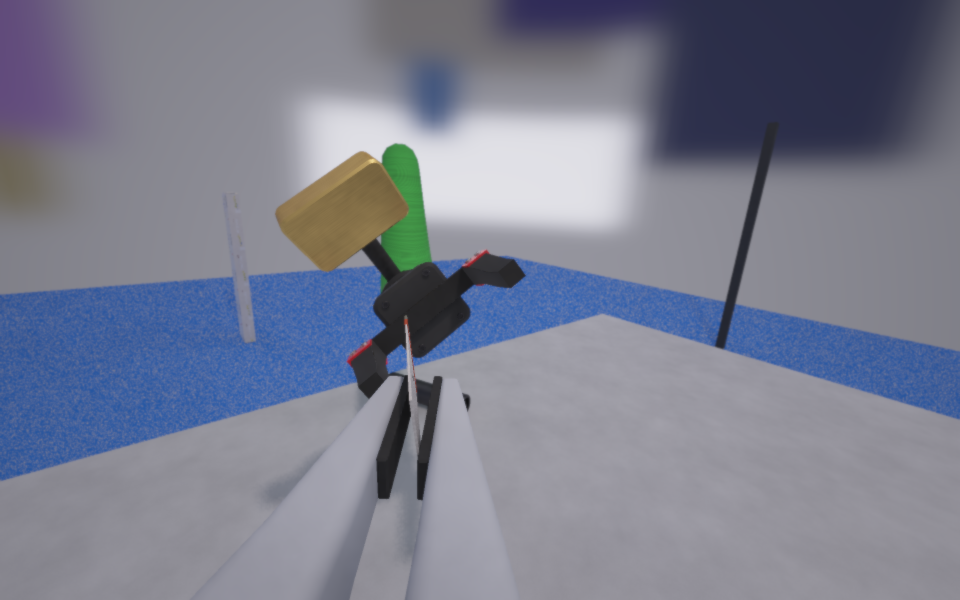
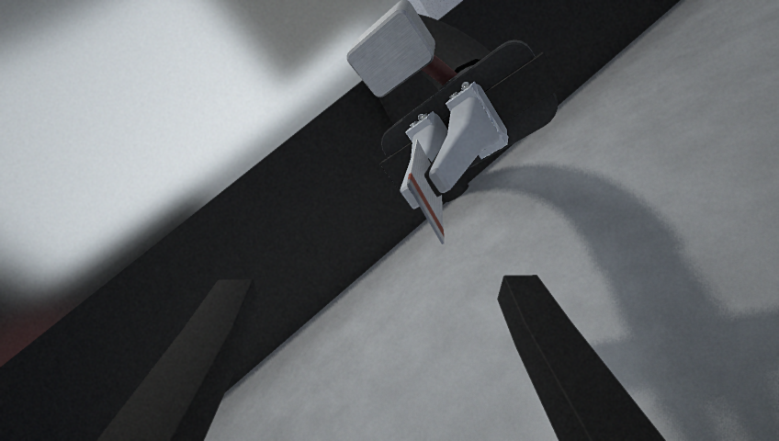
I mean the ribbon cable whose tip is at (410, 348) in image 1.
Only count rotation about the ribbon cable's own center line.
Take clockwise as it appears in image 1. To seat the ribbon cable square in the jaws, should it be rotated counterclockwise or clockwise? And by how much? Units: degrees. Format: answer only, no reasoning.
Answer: 8° clockwise
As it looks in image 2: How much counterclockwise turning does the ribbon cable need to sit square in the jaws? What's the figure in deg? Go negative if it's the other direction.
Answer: 8
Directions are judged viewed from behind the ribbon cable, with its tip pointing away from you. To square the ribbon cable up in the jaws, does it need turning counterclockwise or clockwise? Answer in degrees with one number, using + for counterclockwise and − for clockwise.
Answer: -8
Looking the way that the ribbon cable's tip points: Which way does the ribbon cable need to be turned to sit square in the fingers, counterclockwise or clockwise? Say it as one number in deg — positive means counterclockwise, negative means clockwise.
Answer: -8
